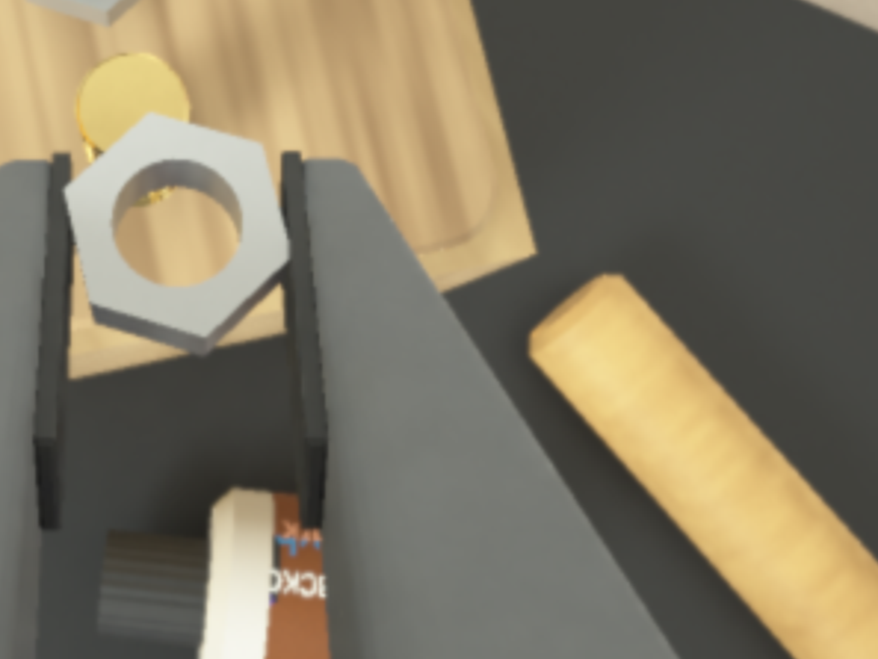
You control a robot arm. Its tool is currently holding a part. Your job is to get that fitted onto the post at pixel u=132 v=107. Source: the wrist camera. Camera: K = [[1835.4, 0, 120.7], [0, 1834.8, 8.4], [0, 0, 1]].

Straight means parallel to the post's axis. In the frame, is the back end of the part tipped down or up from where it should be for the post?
up
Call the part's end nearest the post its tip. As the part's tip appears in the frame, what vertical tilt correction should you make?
Tip tilted up
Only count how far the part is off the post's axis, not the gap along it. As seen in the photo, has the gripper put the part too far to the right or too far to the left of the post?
It has put it too far to the right.
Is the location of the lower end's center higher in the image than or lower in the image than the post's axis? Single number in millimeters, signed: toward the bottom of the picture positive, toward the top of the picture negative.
9.7
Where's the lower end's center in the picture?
(176, 247)
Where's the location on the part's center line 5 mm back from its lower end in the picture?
(176, 229)
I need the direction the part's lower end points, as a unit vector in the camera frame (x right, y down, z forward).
[0.02, 0.36, 0.93]
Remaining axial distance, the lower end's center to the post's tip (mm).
Can't tell exactly from nearly end-on: about 0 to 5 mm. A look from the side would settle it.
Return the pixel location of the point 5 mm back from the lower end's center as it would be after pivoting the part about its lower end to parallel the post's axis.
(177, 241)
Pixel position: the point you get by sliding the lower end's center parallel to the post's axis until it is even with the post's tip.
(176, 250)
